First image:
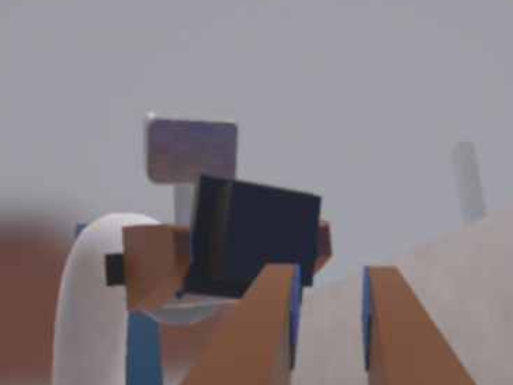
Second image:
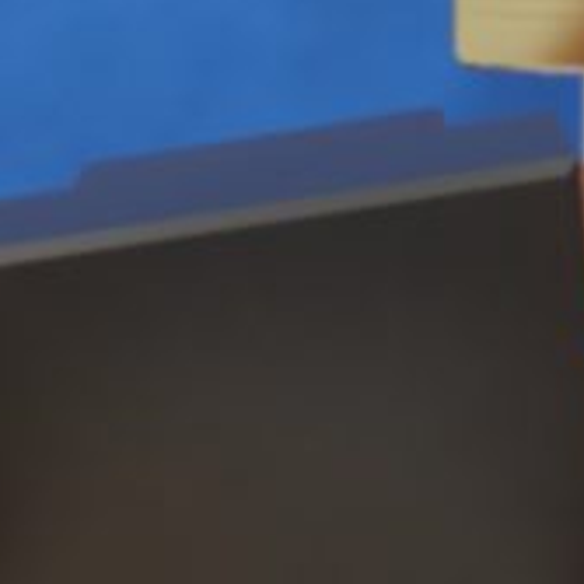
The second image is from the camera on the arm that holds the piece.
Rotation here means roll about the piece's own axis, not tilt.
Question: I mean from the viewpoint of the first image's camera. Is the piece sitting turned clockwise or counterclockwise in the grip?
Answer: clockwise
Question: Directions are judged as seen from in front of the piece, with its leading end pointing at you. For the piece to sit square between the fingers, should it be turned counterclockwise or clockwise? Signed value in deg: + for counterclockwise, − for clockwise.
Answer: 11
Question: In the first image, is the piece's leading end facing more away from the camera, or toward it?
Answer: toward
